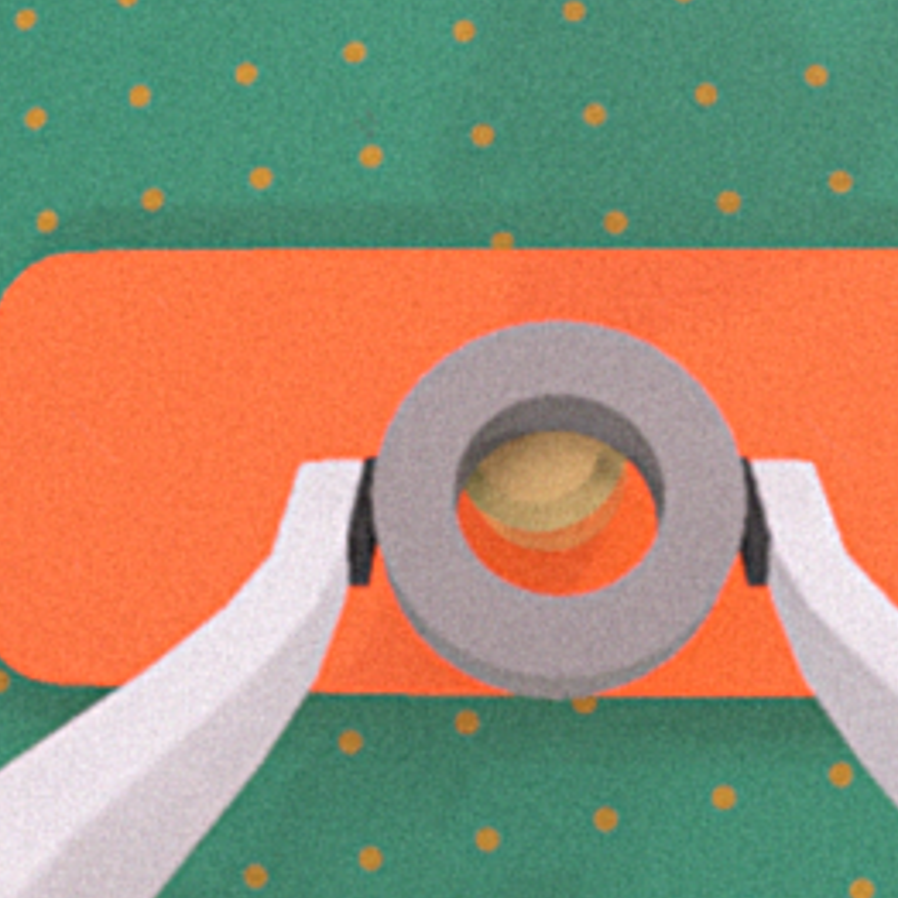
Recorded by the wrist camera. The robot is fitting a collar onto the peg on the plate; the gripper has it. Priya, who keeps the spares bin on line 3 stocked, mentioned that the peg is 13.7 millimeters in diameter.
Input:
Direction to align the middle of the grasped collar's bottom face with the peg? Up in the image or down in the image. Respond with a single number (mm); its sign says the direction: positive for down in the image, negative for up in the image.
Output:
-6.9

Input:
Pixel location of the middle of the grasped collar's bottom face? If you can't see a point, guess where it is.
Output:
[556, 525]

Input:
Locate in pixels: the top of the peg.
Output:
[537, 439]

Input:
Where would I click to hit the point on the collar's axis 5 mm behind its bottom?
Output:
[558, 505]

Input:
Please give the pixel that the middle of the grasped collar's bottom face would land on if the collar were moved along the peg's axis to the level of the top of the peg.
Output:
[557, 529]

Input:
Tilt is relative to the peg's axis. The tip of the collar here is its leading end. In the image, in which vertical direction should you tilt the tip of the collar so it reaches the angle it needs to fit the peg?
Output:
Up

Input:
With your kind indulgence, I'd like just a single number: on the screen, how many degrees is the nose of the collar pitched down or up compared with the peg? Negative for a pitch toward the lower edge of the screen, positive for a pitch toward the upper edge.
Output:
-11°

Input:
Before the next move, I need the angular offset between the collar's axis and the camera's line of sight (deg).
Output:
17

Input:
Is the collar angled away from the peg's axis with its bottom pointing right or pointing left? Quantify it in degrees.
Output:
4 degrees left

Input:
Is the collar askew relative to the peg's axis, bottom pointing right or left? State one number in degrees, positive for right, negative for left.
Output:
-4

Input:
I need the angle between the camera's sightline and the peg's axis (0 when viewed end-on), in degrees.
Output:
9

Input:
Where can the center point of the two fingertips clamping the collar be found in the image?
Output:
[556, 479]
